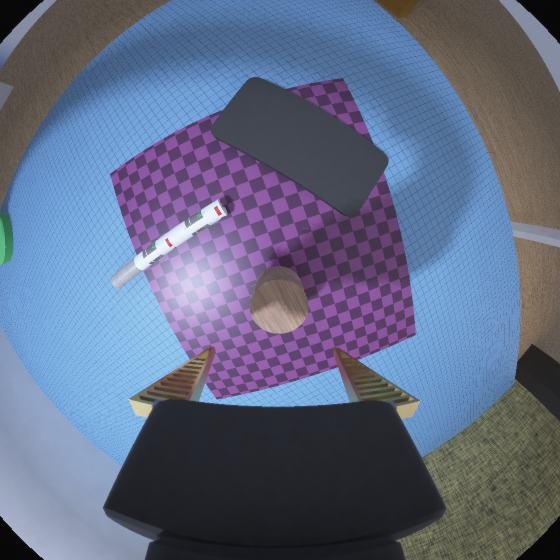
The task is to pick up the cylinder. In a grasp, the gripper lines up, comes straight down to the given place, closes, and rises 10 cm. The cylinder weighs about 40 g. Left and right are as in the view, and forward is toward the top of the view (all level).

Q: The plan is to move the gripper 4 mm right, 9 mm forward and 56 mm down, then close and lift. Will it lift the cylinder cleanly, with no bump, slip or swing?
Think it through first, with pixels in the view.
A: Open fingertips: (233, 304) and (323, 305)
Their height above the table: 22 mm
Way in: clear.
The fingers overlap it by 22 mm from their tips.
Width at the pads: 43 mm
Once gripped, the pads press on it about 10° from head-on.
Weight: about 40 g
Center of mass: (278, 297), 7 mm horizontally from the middle of where it's gripped
The pads can hold that.
Answer: Yes.

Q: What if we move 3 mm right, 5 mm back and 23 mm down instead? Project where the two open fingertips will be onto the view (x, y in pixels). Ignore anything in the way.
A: (227, 339) and (329, 339)

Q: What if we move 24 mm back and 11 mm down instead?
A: (223, 368) and (326, 369)

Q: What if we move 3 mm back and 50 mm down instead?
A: (229, 320) and (319, 320)

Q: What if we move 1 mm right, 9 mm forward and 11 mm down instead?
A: (219, 330) and (333, 331)

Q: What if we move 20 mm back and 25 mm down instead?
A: (225, 353) and (323, 354)

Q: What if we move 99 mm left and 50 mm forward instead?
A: (86, 277) and (172, 277)

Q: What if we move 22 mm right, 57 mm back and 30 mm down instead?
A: (256, 384) and (342, 382)

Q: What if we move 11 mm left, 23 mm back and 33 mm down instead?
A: (215, 350) and (309, 352)
